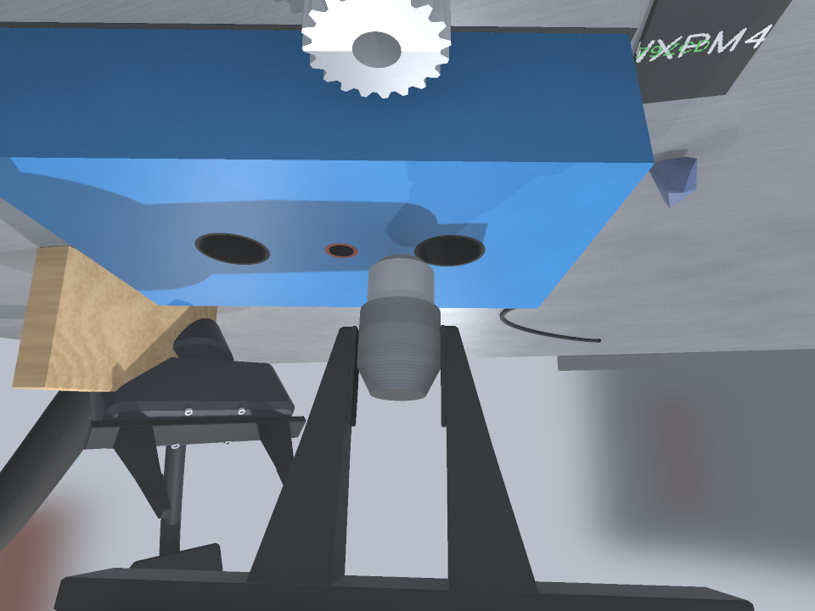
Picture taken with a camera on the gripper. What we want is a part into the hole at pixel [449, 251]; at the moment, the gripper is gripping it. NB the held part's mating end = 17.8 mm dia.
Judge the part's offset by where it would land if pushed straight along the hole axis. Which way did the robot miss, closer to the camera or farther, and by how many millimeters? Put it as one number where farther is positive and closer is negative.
-2.2 mm

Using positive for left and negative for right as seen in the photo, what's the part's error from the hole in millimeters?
+13.3 mm

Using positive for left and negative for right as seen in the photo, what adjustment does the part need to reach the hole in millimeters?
-13.3 mm

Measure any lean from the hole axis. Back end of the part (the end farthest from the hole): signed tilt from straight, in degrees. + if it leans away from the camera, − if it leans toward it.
-3.1°

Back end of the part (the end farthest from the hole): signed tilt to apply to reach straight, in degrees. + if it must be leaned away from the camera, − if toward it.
3.1°
